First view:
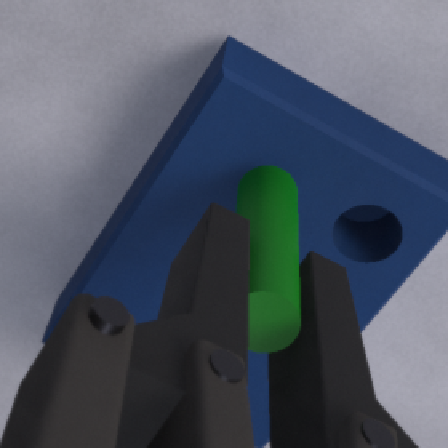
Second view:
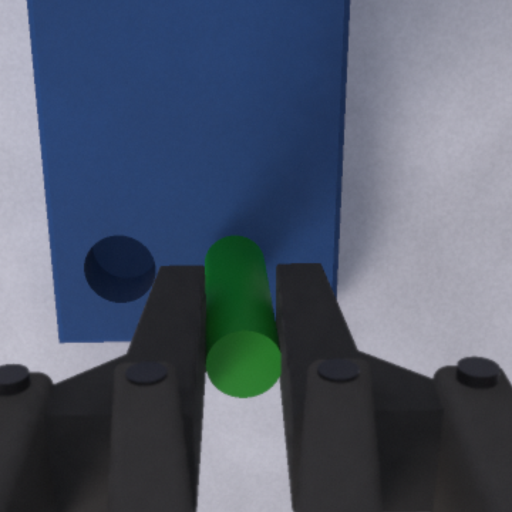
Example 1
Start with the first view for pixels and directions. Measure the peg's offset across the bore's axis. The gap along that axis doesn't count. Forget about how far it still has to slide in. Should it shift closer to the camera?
No
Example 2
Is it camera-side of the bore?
Yes.
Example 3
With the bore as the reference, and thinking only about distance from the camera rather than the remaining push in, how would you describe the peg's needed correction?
Further from the camera
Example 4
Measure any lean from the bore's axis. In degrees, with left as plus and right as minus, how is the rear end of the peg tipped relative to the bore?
-1.6°
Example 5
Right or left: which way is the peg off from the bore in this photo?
It's off to the left.
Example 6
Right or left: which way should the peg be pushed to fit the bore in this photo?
It should be pushed to the right.
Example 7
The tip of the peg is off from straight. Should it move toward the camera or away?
toward
